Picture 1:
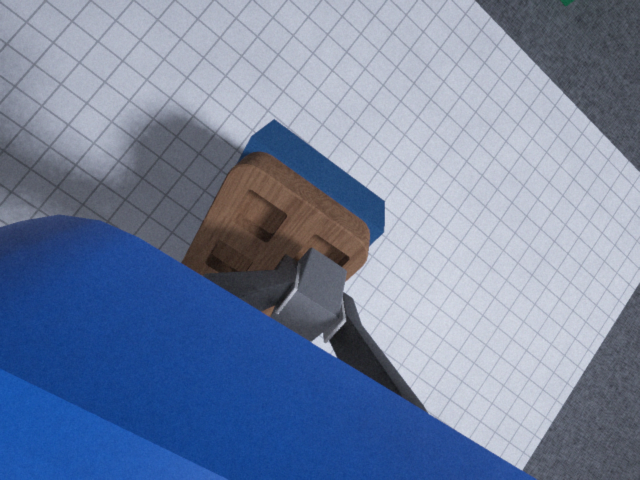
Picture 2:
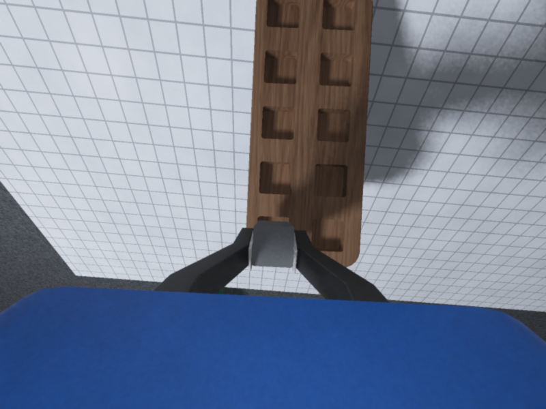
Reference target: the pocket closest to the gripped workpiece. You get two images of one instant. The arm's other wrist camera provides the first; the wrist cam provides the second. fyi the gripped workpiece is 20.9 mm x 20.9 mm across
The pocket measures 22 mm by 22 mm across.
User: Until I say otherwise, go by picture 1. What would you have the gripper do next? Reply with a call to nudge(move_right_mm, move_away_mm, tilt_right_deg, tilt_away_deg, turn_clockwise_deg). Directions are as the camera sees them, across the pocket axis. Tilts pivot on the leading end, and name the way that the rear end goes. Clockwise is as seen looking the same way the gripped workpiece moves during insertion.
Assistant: nudge(-0.1, 1.4, 0, 0, 0)
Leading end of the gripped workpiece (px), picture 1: (317, 272)
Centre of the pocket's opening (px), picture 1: (320, 259)
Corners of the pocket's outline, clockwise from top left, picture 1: (315, 233), (351, 258), (325, 282), (291, 260)
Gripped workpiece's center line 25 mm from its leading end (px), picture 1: (305, 310)
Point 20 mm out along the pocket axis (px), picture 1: (312, 285)
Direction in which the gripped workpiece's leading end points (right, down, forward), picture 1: [0.20, -0.55, 0.81]
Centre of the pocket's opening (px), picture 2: (273, 232)
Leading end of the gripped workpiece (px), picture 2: (273, 237)
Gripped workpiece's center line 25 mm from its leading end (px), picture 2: (273, 245)
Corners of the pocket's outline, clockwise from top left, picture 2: (257, 215), (290, 217), (288, 249), (256, 247)
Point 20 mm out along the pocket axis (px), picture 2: (272, 237)
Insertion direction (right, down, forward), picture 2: [0.01, -0.02, 1.00]
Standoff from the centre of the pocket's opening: 12 mm
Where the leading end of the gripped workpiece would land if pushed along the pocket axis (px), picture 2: (273, 234)
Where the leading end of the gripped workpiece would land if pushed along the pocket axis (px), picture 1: (321, 257)
